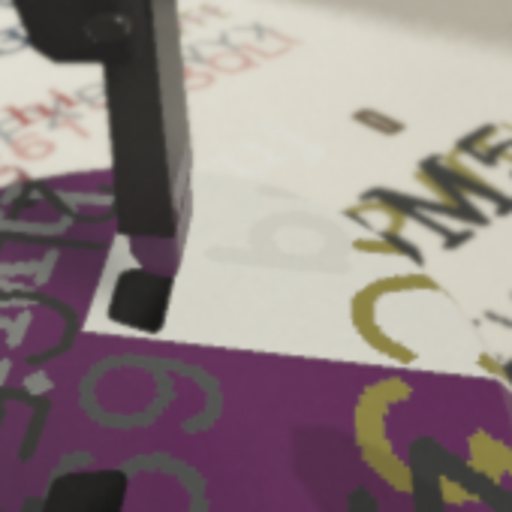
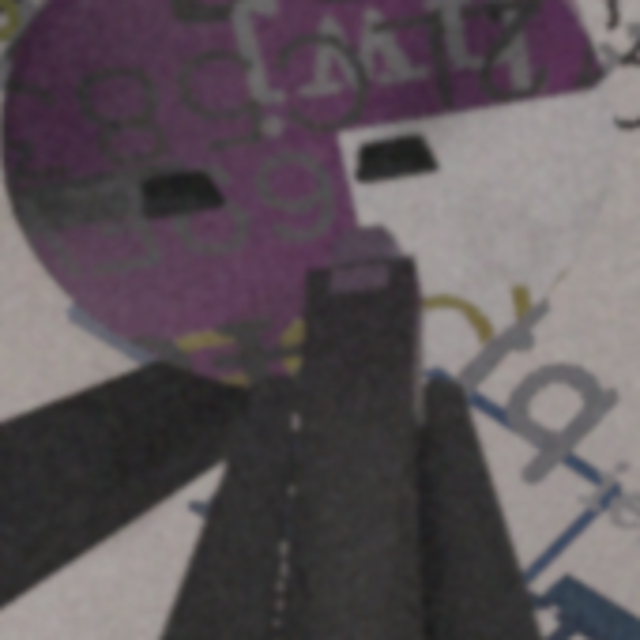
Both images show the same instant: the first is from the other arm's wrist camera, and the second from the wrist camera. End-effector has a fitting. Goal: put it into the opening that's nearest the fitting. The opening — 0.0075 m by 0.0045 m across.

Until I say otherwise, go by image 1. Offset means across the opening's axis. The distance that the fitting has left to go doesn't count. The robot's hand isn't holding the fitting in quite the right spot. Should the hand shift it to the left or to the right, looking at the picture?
It should shift it to the left.
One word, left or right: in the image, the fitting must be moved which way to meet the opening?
left
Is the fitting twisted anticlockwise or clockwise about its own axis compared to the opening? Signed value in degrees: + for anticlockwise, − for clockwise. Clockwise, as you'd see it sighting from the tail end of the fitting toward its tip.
0
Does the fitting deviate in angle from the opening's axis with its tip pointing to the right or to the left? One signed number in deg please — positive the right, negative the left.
4
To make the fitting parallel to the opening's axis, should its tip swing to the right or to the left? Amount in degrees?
Left, 4°
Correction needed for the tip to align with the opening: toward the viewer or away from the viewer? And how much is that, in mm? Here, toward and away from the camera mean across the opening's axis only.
Away, 3.4 mm
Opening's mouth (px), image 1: (141, 296)
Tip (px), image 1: (163, 255)
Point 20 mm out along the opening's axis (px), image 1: (134, 61)
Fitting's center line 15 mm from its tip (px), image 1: (144, 65)
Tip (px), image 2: (365, 239)
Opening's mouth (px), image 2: (394, 158)
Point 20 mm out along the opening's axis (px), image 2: (406, 342)
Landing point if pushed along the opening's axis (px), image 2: (364, 186)
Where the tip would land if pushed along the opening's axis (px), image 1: (165, 328)
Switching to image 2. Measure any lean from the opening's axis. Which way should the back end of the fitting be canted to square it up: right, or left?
It should be canted right.
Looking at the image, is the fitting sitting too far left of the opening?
Yes
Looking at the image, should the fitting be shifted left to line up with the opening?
No
